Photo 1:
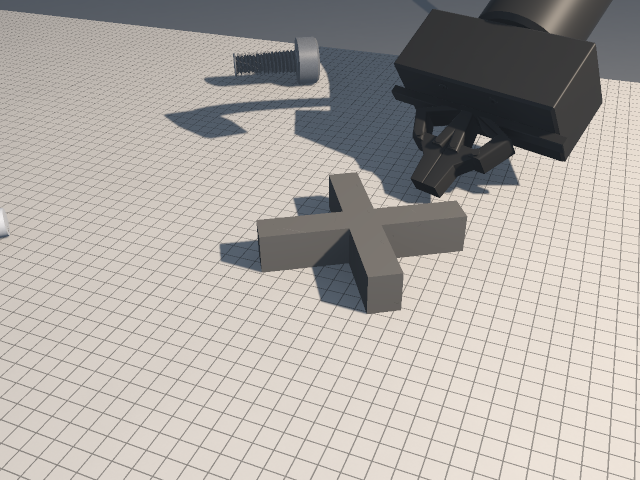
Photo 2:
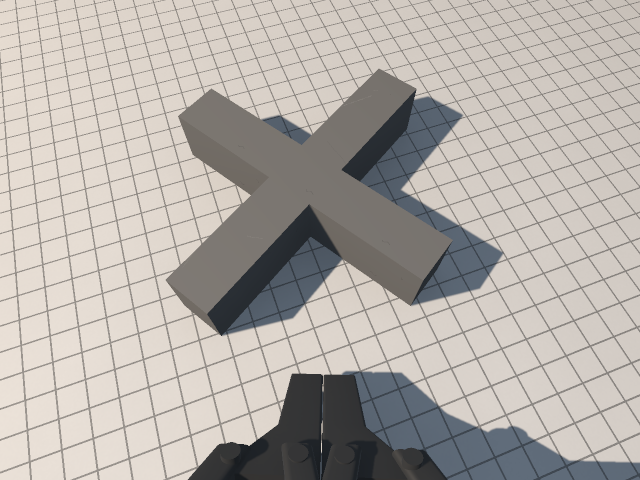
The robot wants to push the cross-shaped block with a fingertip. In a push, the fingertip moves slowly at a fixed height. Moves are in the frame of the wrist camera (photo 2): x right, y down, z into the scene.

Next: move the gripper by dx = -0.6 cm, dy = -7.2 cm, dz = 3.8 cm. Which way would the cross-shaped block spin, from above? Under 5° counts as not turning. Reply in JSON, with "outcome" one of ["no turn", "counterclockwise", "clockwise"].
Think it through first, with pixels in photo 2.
The push goes from (322, 390) to (306, 159).
In photo 2, it goes mostly up.
The center of mass is at (306, 192).
The push's line passes through the center of mass.
Pushing up, through the center of mass, slides it with almost no turn.
Answer: {"outcome": "no turn"}
